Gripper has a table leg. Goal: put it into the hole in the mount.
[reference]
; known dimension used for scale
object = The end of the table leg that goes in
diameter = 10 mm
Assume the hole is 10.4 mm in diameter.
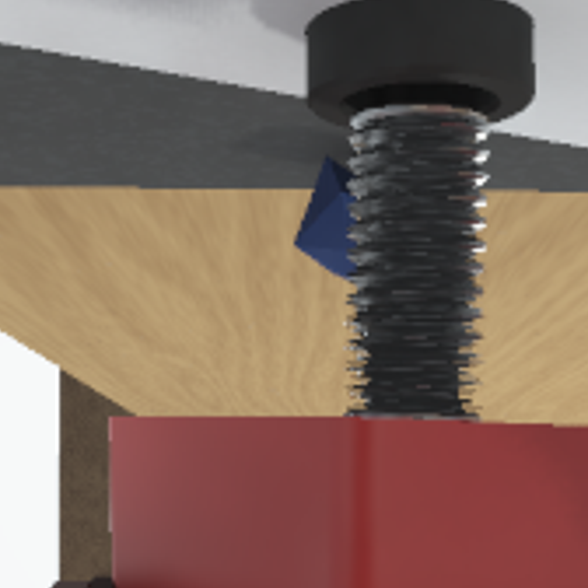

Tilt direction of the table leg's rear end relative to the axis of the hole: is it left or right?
left
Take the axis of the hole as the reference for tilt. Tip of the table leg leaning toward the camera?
Yes
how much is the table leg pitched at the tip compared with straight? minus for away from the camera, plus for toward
+3°
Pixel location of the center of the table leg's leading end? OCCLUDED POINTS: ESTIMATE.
(419, 117)
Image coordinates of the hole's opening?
(419, 105)
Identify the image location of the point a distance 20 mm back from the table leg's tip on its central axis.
(412, 401)
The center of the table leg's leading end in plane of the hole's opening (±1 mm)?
yes
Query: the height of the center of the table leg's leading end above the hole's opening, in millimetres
0.9
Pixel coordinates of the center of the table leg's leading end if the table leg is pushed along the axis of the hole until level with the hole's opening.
(419, 105)
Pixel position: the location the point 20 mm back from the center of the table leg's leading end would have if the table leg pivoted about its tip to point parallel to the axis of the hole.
(421, 401)
